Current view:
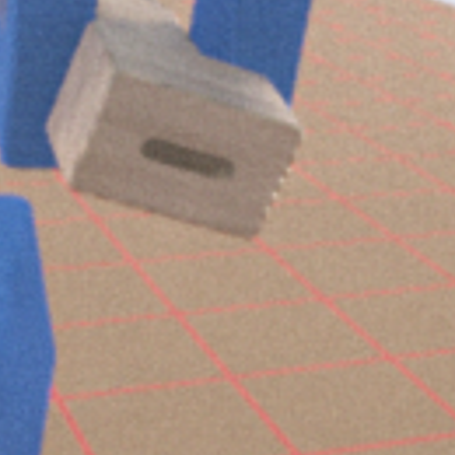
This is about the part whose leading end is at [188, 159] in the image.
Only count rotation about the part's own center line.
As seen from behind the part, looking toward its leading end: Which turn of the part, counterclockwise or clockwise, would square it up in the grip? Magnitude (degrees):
16 deg clockwise
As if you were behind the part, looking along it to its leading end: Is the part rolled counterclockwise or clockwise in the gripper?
Counterclockwise
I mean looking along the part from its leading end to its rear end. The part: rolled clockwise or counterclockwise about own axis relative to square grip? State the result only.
Clockwise
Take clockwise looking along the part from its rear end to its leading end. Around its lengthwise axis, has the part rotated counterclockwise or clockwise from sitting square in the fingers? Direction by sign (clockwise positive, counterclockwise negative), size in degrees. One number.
-16
